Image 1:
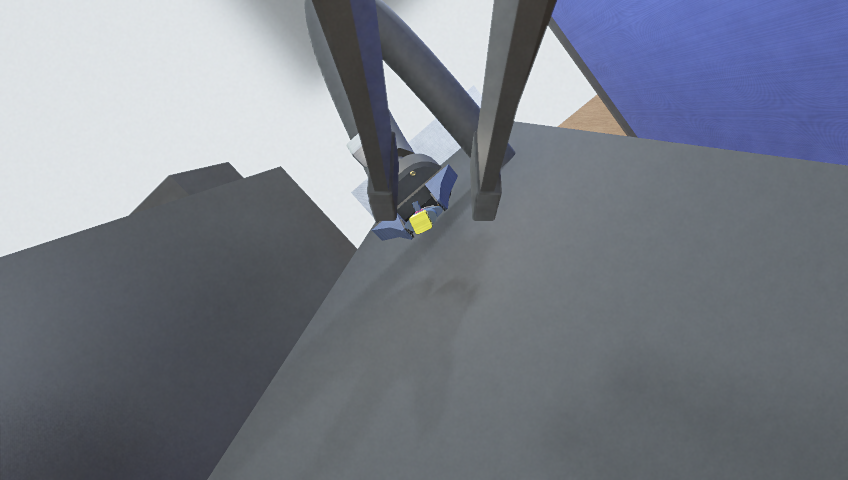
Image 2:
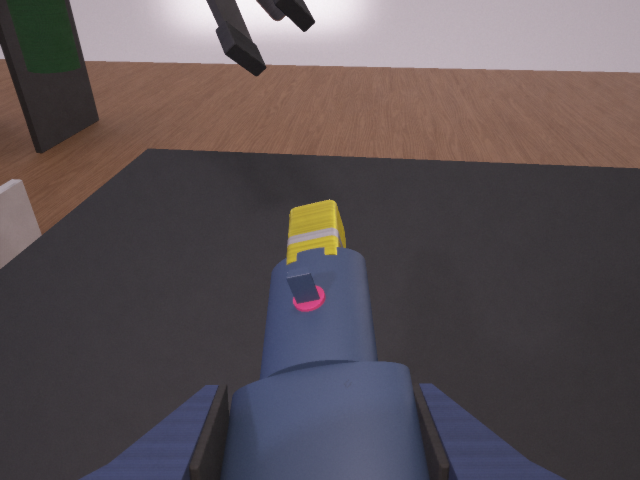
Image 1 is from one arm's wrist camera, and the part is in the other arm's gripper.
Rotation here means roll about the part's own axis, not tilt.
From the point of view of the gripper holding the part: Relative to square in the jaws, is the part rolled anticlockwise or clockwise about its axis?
anticlockwise

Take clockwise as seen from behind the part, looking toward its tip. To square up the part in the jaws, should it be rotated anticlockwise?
no

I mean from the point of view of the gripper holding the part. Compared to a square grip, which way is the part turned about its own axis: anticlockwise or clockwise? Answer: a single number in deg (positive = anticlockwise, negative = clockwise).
15
